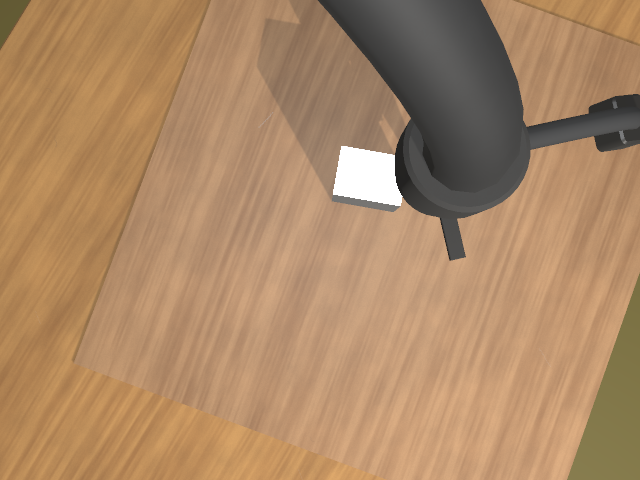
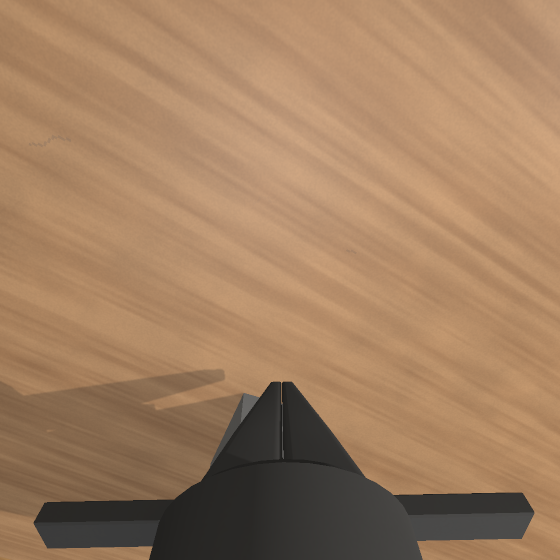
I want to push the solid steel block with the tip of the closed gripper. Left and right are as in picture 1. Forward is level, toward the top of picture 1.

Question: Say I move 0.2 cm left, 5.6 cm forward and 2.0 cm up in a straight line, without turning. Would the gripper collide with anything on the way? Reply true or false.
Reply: false
